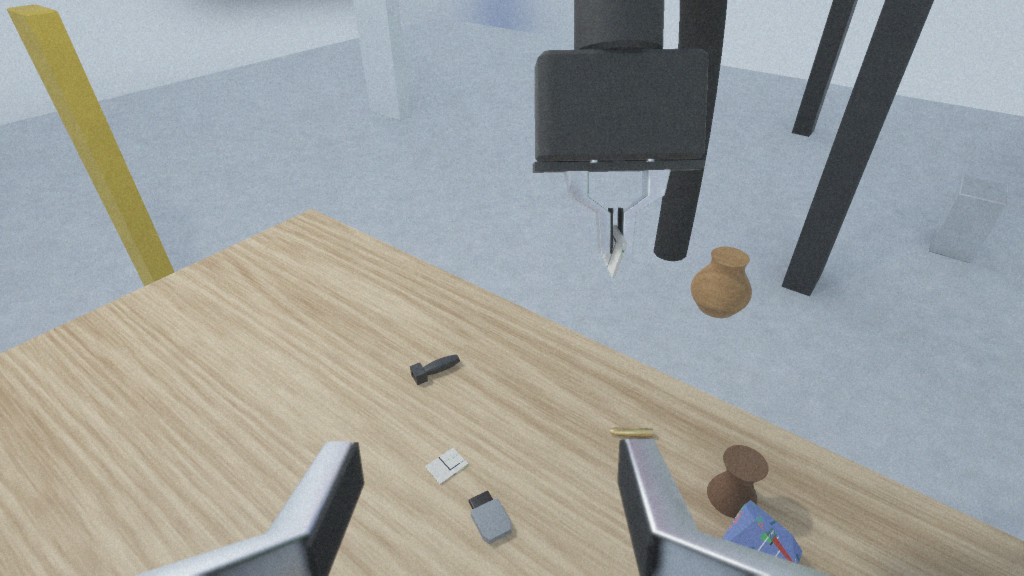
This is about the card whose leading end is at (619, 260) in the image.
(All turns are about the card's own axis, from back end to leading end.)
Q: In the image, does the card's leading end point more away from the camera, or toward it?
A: Toward
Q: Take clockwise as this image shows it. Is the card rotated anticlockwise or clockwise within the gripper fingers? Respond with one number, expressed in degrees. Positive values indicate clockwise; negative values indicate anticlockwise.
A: 14
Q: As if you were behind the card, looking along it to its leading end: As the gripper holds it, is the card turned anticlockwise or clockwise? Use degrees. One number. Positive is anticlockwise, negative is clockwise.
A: 14
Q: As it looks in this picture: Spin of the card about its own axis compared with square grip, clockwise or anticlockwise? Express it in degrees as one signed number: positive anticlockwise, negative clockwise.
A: -14
